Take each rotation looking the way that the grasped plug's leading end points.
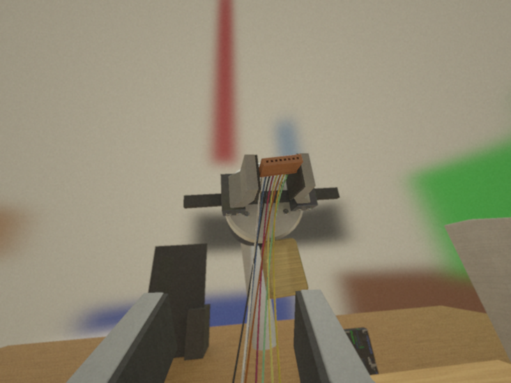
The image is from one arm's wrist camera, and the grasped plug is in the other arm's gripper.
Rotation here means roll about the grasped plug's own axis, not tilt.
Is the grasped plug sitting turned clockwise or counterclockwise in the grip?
clockwise
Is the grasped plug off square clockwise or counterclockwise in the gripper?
clockwise
